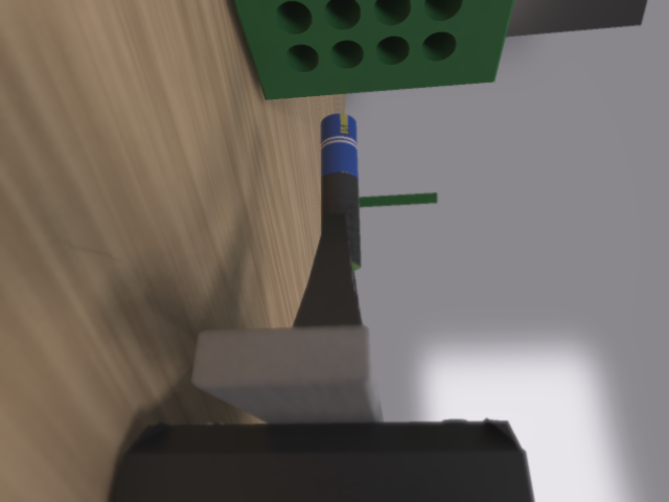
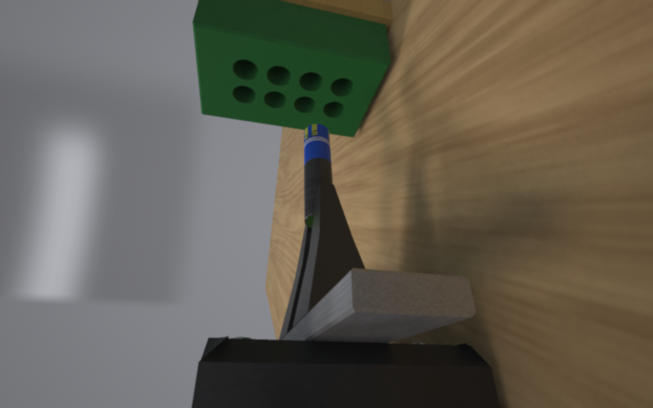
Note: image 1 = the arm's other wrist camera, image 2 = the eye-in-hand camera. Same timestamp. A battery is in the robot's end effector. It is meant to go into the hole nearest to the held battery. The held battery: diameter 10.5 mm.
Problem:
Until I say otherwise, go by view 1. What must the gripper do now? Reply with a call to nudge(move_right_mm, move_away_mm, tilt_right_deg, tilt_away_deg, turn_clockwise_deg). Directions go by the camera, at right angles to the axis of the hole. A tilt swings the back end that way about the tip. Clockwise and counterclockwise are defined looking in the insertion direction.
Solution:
nudge(2.6, -0.1, -1, -8, 0)
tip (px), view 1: (338, 123)
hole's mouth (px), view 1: (346, 54)
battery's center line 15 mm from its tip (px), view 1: (339, 168)
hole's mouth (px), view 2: (311, 82)
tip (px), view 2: (316, 133)
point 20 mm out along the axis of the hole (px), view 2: (310, 115)
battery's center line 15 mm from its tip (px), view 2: (317, 159)
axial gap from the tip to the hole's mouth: 29.1 mm
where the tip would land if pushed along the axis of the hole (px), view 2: (316, 83)
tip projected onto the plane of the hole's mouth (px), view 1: (338, 55)
